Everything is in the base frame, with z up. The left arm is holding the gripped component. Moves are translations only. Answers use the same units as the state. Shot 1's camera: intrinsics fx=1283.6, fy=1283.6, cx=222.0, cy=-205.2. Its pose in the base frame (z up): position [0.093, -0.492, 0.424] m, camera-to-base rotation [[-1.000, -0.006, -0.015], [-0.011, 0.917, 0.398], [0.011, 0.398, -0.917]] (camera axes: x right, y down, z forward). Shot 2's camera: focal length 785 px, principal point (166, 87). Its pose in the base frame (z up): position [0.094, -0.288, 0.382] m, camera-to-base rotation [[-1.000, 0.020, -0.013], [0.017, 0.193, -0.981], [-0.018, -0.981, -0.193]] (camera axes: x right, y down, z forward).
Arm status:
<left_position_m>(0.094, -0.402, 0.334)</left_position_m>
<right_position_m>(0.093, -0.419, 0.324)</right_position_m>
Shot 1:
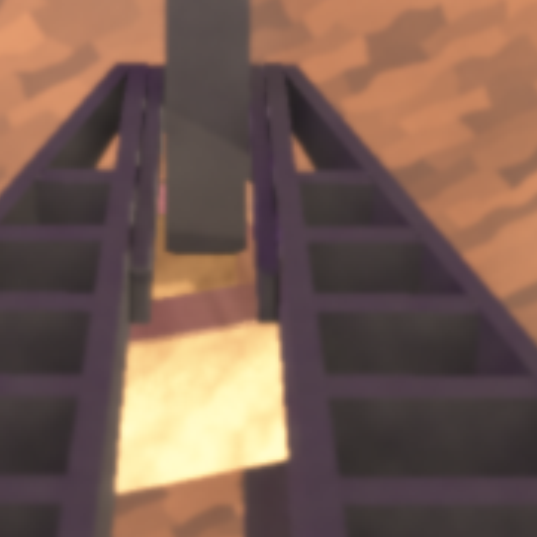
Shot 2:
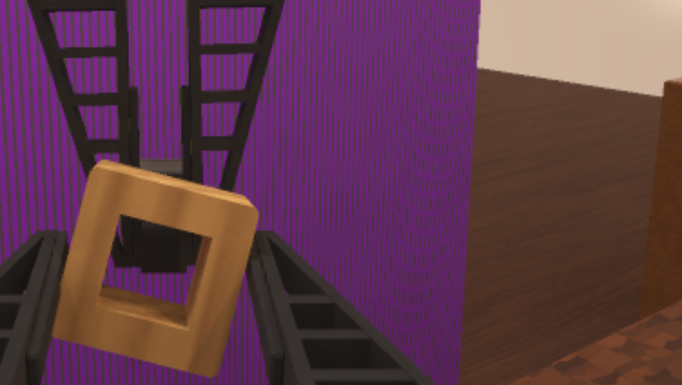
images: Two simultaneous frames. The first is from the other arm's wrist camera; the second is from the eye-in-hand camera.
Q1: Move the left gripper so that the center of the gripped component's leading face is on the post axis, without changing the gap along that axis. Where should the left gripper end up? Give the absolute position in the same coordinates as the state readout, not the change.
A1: (0.093, -0.402, 0.334)
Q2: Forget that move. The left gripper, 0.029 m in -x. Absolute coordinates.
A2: (0.065, -0.402, 0.334)
